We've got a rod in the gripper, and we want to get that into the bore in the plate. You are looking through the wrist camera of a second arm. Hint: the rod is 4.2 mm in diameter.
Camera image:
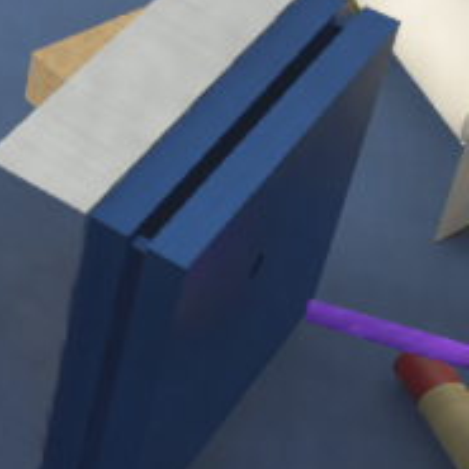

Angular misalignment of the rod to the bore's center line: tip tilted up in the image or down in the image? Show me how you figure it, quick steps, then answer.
Tip at (308, 310)
20 mm back along its center line: (424, 344)
If it were straight, that would be at (415, 369)
The difference has a component of 26.2 px up in the image
At about 5.59 px/mm, that's 26.2 / 5.59 = 4.7 mm
Its back end leans asin(4.7 / 20) = 14° that way, so its tip points down in the image
Answer: down
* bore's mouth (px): (256, 266)
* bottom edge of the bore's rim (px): (249, 280)
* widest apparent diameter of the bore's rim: 31 px
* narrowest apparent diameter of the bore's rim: 6 px
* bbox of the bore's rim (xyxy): [248, 253, 264, 280]
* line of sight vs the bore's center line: 79°
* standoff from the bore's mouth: 10.7 mm
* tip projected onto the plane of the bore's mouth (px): (254, 281)
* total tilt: 14°
